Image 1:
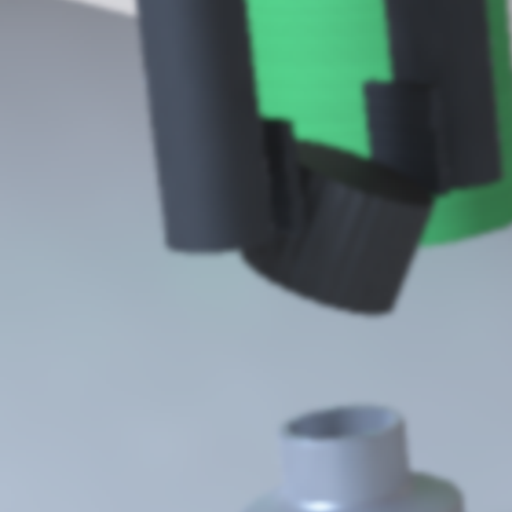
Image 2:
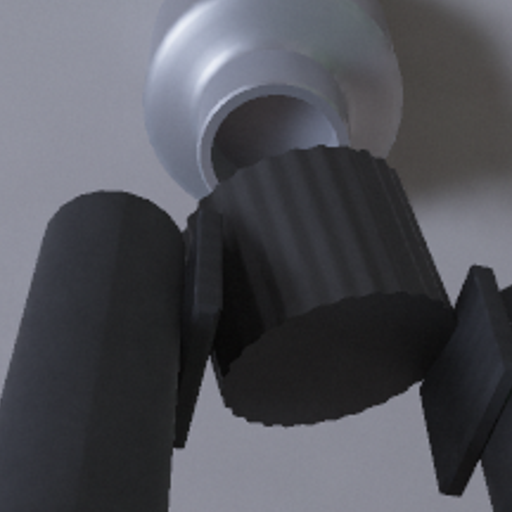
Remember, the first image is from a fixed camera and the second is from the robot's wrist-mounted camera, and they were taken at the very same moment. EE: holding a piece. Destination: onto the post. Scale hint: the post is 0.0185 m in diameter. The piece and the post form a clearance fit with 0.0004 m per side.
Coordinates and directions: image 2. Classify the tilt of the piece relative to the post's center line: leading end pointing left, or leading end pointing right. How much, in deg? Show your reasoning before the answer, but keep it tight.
Leading end at (291, 225)
10 mm back along its center line: (319, 304)
If it were straight, that would be at (295, 278)
The difference has a component of 22.8 px right
At about 10.32 px/mm, that's 22.8 / 10.32 = 2.2 mm
Its back end leans asin(2.2 / 10) = 13° that way, so its leading end points left
=> 13° left
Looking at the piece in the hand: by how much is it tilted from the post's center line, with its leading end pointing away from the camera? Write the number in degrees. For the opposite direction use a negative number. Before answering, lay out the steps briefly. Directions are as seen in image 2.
If it were straight, the piece would be seen about 30° from end-on
It's seen about 55° from end-on
Its back end leans 55 - 30 = 25° away from the camera, so its leading end points toward the camera
=> -25
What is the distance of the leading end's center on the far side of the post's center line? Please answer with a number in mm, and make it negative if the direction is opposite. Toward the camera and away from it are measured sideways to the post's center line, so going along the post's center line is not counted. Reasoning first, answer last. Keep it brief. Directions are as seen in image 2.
Image 2: leading end at (291, 225), post at (275, 155)
Image 1: leading end at (316, 280), post at (340, 422)
Let g be the gap along the axis, d the offset away from image 2's camera, and s the offset to the right in image 2
s ≈ 1.4 mm
In image 2 it looks 7.1 mm out along the axis: 0.45 g + 0.89 d - 0.01 s = 7.1
In image 1 it looks 20.6 mm out along the axis: 0.96 g - 0.17 d + 0.23 s = 20.6
Solving: g = 20.7 mm, d = -2.5 mm
=> -2.5
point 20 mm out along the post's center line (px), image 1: (325, 288)
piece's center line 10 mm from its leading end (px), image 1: (341, 217)
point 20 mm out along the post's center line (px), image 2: (279, 243)
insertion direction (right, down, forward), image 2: [0.00, -0.62, 0.78]
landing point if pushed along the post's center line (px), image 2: (285, 135)
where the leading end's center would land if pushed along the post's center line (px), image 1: (332, 418)
